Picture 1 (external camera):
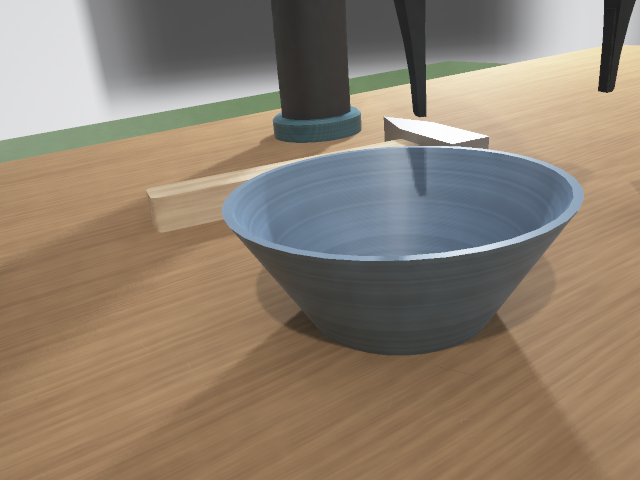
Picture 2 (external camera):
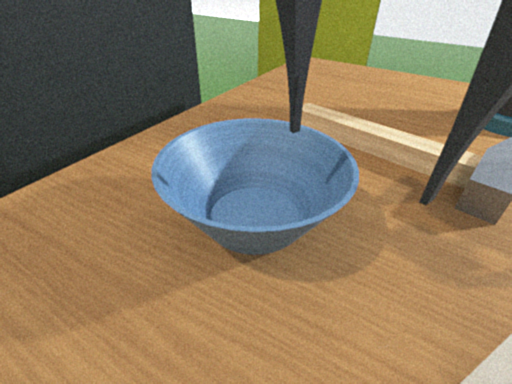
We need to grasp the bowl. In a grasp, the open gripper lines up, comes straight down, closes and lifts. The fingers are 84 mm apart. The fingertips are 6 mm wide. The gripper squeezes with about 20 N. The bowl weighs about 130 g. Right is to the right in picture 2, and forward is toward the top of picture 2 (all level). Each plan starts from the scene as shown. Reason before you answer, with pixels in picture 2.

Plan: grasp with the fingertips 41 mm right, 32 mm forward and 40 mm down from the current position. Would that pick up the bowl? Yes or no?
Open fingertips: (338, 160) and (443, 218)
Their height above the table: 38 mm
Way in: a finger hits the bowl at (340, 144).
Answer: No

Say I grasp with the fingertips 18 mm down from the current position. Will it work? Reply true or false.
Open fingertips: (293, 157) and (409, 228)
Their height above the table: 60 mm
Way in: clear.
Between the pads: nothing. They close 6 mm short of it.
Answer: false
